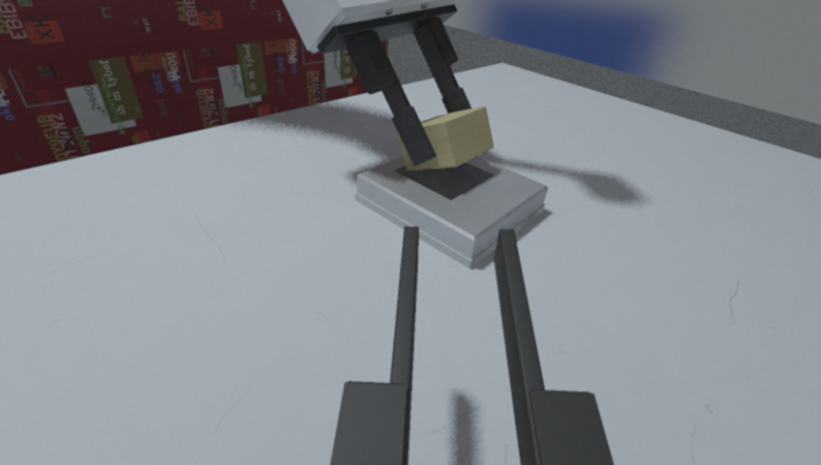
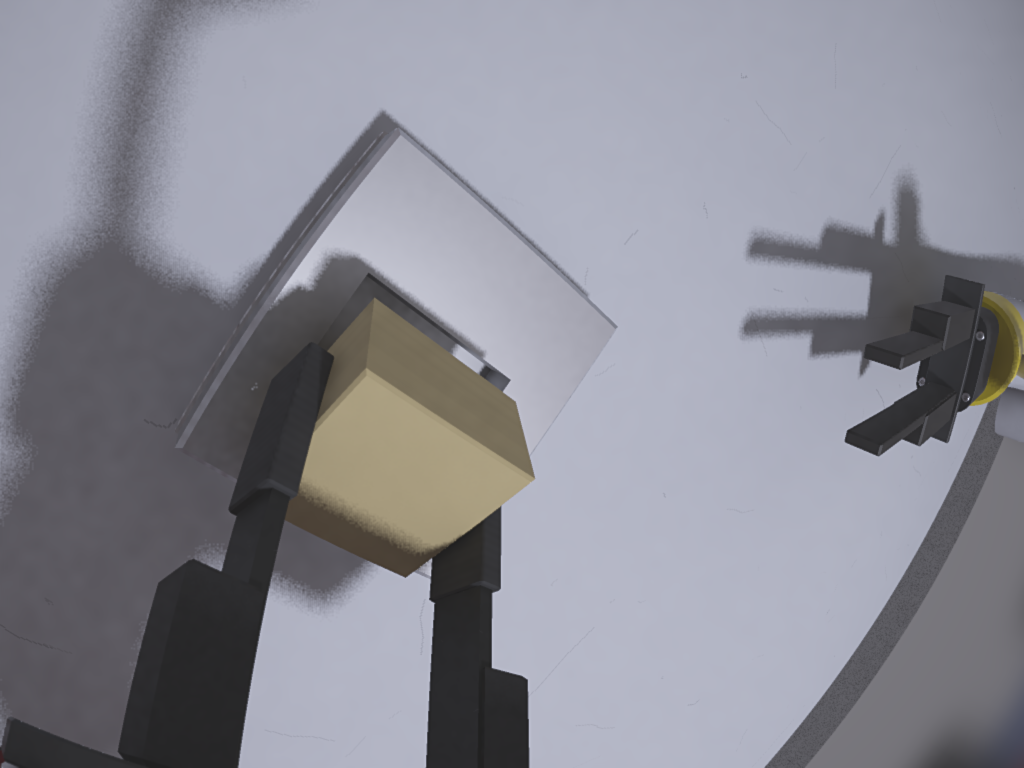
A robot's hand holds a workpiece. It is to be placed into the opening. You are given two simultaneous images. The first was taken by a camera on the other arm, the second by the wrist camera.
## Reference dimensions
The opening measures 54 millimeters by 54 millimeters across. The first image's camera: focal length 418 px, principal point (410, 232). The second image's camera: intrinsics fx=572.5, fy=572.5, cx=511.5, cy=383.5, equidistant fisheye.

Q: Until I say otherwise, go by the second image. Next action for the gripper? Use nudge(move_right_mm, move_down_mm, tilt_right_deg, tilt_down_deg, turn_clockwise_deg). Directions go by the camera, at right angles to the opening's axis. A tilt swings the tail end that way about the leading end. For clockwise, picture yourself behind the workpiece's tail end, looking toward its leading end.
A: nudge(2.1, 3.1, 16, -20, 0)
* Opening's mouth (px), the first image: (444, 172)
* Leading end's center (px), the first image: (450, 159)
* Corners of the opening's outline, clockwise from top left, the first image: (393, 170), (439, 150), (495, 175), (451, 200)
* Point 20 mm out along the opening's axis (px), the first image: (448, 148)
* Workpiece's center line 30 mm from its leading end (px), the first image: (440, 118)
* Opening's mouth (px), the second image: (388, 408)
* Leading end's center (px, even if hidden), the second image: (390, 409)
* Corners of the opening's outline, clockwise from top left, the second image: (368, 272), (511, 379), (410, 525), (255, 440)
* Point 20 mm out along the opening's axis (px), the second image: (409, 431)
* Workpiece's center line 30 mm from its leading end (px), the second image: (387, 493)
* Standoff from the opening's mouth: 10.1 mm
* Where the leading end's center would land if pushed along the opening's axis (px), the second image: (380, 399)
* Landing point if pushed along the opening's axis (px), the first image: (448, 171)
